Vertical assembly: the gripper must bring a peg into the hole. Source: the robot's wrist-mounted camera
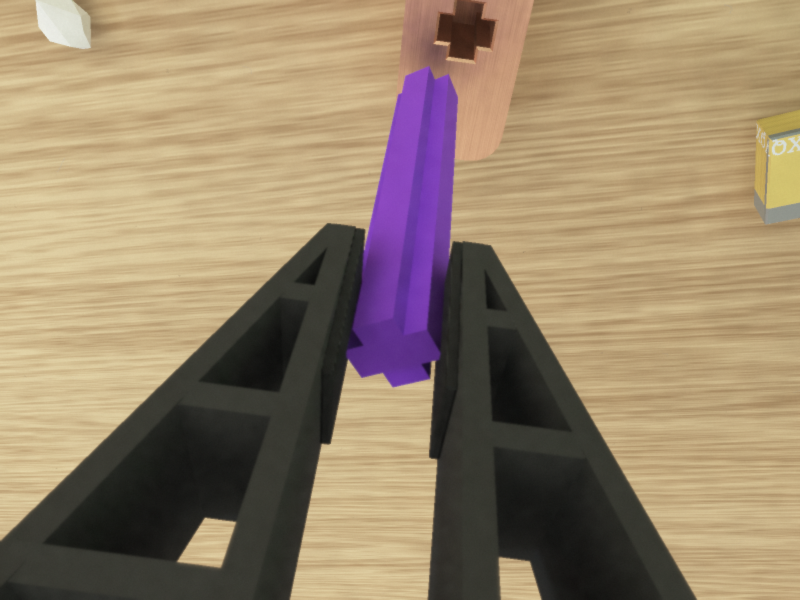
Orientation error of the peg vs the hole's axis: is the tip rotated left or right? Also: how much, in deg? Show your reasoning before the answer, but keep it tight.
Tip at [428, 95]
50 mm back along its center line: [413, 199]
If it were straight, that would be at [413, 200]
The difference has a component of 0.1 px right
At about 4.79 px/mm, that's 0.1 / 4.79 = 0.0 mm
Its back end leans asin(0.0 / 50) = 0° that way
Answer: 0°
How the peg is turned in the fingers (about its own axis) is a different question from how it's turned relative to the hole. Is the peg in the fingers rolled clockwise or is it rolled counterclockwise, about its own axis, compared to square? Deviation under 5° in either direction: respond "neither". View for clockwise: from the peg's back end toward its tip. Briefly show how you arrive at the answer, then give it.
Across its tip, its midline runs from [403, 105] to [453, 85]
Square in the fingers, that would run from [401, 92] to [454, 99]
So it's rolled about 30° counterclockwise
Answer: Counterclockwise
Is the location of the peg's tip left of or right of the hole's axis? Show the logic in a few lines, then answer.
Tip at [428, 95], hole at [465, 32]
Gap along the axis ≈ 12.1 mm
Pushed straight in, it lands at [430, 77]
Its miss has a component of 30.6 px left
Scale that way ≈ 3.66 px/mm
Offset = 30.6 / 3.66 = 8.4 mm
Answer: Left
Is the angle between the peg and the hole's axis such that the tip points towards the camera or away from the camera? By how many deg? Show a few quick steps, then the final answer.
Tip at [428, 95]
50 mm back along its center line: [413, 199]
If it were straight, that would be at [413, 200]
The difference has a component of 0.9 px towards the camera
At about 4.05 px/mm, that's 0.9 / 4.05 = 0.2 mm
Its back end leans asin(0.2 / 50) = 0° that way
Answer: 0°
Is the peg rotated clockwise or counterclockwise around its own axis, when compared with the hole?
Counterclockwise
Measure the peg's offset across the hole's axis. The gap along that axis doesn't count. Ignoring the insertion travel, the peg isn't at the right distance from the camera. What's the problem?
It's too far from the camera.
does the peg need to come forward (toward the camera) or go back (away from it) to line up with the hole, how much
forward, 12.9 mm
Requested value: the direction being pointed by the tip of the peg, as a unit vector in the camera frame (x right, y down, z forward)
[0.09, -0.68, 0.73]
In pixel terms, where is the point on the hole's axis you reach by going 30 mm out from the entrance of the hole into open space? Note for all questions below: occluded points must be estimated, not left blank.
[463, 79]
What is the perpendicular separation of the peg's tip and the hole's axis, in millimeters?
15.4 mm
